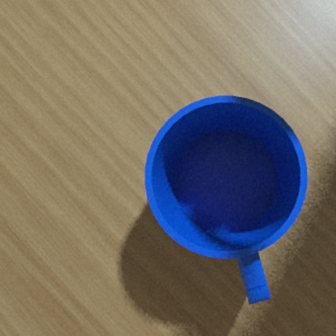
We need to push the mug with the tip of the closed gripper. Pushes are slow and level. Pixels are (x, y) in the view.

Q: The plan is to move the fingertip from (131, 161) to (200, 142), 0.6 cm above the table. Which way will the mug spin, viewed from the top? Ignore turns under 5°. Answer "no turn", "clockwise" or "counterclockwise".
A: clockwise
